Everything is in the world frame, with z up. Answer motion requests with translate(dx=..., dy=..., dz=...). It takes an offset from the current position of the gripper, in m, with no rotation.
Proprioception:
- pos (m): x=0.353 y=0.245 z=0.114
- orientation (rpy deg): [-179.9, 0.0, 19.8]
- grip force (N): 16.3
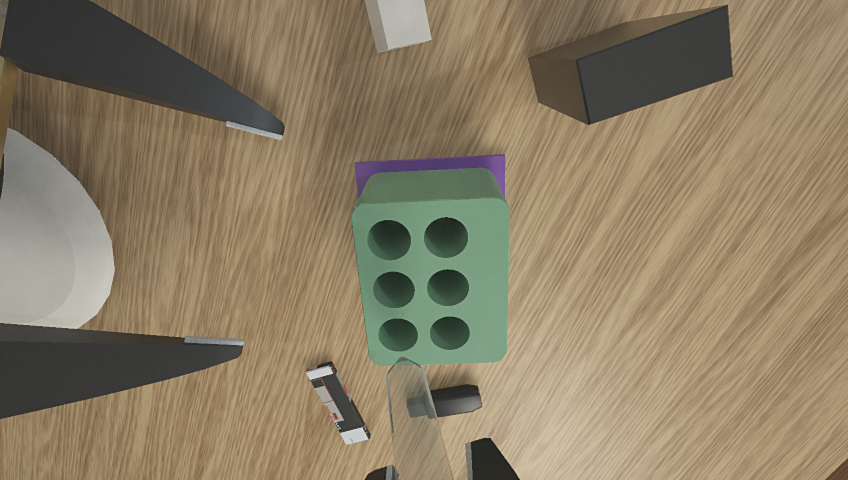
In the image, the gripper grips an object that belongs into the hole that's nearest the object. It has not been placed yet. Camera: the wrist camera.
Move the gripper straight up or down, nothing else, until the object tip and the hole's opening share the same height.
translate(dx=0.000, dy=0.000, dz=-0.010)
